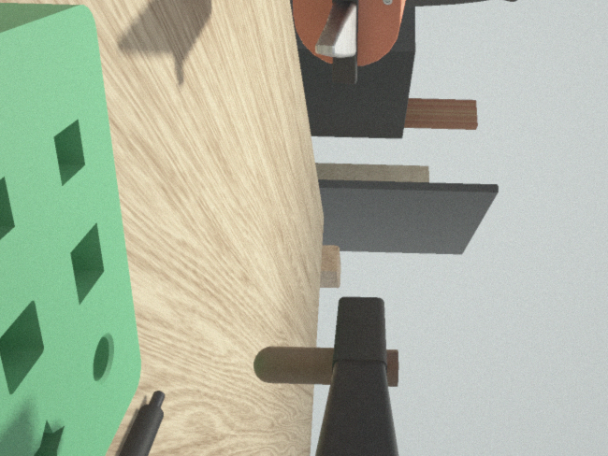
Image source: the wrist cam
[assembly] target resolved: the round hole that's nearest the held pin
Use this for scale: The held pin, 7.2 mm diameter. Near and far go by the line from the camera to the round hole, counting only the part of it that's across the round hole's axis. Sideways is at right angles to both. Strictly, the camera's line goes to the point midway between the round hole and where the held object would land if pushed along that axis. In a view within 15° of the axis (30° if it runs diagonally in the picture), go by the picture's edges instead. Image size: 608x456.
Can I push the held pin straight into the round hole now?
Yes. It's lined up and straight, so push it straight in.
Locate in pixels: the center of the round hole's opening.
(103, 358)
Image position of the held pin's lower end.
(253, 364)
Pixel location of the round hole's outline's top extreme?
(107, 336)
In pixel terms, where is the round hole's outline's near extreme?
(95, 358)
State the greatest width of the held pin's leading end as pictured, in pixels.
17 px
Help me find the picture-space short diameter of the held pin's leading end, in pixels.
3 px
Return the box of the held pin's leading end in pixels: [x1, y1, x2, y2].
[252, 355, 255, 372]
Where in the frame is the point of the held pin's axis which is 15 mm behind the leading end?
(326, 366)
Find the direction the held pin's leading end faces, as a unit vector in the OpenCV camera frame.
[-1.00, -0.03, 0.00]
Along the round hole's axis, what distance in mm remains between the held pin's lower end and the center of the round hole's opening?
31.1 mm
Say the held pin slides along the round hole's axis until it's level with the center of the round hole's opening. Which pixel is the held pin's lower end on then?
(103, 359)
